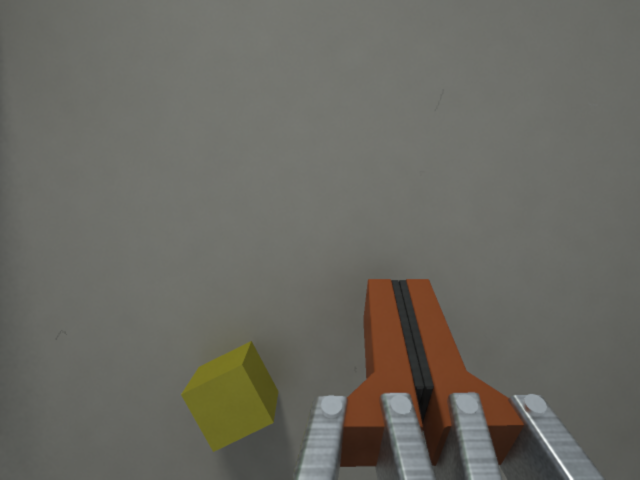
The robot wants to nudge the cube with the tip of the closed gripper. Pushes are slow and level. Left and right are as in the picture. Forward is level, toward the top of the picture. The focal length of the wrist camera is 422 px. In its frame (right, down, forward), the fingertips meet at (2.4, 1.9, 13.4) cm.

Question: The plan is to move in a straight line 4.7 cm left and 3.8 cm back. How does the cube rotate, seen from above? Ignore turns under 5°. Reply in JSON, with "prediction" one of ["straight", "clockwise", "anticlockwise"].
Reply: {"prediction": "clockwise"}

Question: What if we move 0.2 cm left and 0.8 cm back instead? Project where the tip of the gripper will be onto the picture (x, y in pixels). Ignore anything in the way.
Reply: (387, 324)
